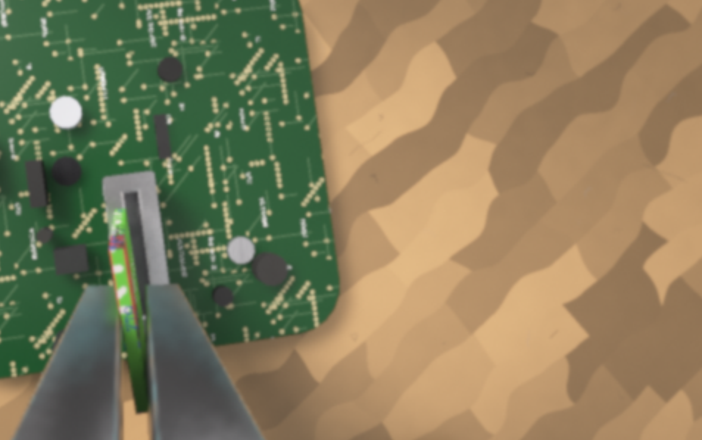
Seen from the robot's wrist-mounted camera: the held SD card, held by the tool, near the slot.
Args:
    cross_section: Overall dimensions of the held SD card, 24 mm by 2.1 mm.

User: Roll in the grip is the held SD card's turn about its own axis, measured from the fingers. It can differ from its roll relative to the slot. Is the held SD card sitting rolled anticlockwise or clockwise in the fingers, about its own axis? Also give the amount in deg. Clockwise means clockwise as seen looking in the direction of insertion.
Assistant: 7.4° anticlockwise
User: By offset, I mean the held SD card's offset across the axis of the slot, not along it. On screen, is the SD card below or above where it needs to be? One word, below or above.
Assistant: below
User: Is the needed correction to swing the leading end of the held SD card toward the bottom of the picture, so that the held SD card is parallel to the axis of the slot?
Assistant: yes
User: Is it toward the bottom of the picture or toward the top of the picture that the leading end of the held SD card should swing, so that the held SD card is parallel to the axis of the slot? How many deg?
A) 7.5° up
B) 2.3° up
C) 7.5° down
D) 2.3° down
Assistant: C
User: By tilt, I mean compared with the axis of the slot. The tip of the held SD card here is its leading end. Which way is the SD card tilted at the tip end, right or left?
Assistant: Right
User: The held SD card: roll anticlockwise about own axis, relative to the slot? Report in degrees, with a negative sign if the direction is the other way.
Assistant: 1.4
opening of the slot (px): (138, 254)
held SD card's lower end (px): (129, 268)
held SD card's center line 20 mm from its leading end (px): (129, 302)
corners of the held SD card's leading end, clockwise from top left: (114, 209), (125, 207), (143, 325), (133, 326)
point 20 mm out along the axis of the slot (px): (148, 269)
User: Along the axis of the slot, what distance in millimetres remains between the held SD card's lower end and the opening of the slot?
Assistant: Hard to tell when looking along the axis: about 0 to 10 mm. A side view would settle it.
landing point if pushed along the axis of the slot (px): (129, 266)
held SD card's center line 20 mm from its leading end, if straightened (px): (136, 286)
